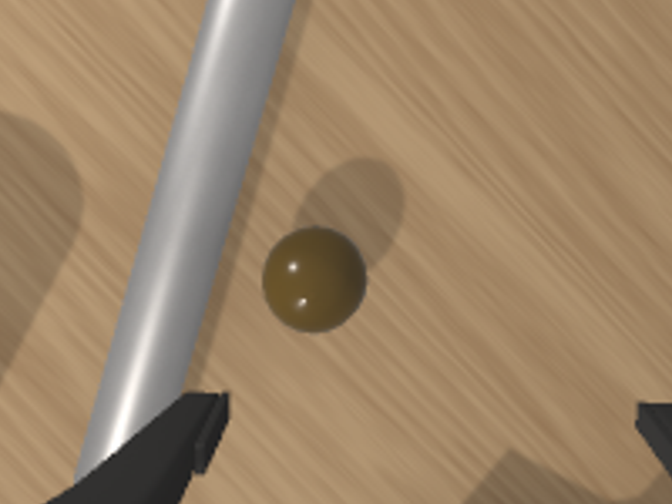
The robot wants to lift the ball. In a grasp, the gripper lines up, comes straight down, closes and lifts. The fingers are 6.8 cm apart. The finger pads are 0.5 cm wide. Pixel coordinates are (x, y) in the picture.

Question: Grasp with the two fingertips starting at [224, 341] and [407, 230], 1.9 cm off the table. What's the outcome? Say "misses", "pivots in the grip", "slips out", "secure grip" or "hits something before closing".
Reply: secure grip
